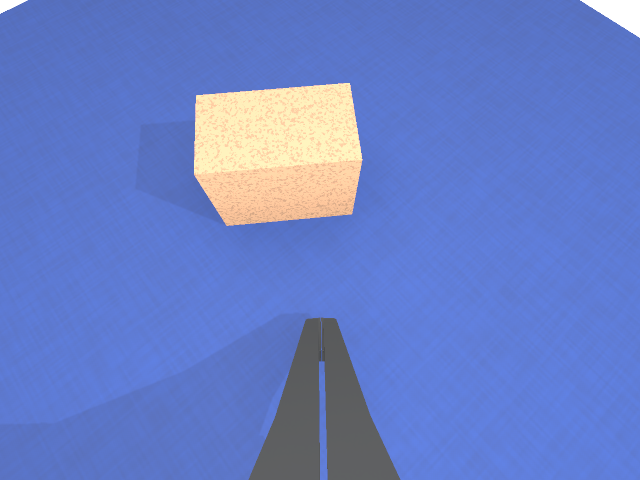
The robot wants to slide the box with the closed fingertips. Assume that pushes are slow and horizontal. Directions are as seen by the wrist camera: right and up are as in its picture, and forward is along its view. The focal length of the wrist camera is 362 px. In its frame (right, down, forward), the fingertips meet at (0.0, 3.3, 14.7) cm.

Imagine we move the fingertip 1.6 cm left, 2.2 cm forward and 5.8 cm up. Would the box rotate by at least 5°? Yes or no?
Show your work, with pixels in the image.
The push goes from (321, 322) to (287, 188).
In the image, it goes mostly up.
The center of mass is at (282, 161). Projected to the push's height, it's at (285, 176).
The push's line passes through the center of mass.
Pushing up, through the center of mass, slides it with almost no turn.
Answer: No
